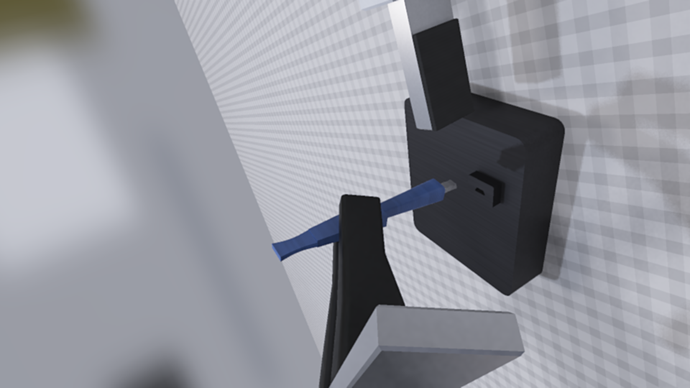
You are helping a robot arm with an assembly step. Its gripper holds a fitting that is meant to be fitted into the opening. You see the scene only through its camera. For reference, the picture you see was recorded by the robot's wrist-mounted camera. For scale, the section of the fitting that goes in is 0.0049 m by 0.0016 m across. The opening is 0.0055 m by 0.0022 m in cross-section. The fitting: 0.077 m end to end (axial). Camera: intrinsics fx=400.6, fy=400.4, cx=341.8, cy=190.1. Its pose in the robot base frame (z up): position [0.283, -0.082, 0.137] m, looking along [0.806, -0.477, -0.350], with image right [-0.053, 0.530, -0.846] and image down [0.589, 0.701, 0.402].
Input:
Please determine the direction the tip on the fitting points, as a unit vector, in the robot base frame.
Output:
[0.13, 0.04, -0.99]
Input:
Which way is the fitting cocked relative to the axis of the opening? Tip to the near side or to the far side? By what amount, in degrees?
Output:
6° to the far side
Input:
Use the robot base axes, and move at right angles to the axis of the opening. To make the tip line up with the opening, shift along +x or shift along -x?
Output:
+x
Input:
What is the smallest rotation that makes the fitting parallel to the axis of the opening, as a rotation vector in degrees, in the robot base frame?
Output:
[-2, 7, 0]
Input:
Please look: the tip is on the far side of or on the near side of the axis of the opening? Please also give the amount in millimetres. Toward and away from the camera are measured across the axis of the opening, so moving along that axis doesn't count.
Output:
6.7 mm to the near side
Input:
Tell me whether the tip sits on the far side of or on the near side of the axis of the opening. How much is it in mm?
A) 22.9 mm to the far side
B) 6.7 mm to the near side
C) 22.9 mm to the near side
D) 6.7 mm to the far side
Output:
B
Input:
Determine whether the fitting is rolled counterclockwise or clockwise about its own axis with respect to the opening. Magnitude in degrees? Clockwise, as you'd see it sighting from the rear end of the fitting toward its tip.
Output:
Unclear from this view: probably between 38° clockwise and 5° clockwise. I'd look again from closer, or from another side.
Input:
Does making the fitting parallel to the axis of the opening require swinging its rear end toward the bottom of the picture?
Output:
Yes
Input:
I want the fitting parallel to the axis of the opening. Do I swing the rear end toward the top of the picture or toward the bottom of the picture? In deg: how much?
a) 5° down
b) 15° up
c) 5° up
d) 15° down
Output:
a
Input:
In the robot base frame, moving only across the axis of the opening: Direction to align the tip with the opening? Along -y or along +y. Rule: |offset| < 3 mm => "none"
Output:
+y
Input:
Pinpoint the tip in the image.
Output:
[453, 183]
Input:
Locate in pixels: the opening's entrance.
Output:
[480, 191]
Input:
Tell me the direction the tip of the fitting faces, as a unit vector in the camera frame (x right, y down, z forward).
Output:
[0.85, -0.30, 0.43]
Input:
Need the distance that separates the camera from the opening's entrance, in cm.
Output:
18.2 cm
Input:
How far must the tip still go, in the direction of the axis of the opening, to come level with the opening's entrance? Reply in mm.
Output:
14.4 mm
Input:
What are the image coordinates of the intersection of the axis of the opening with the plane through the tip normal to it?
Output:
[454, 205]
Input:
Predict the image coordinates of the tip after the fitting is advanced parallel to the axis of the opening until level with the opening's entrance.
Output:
[478, 169]
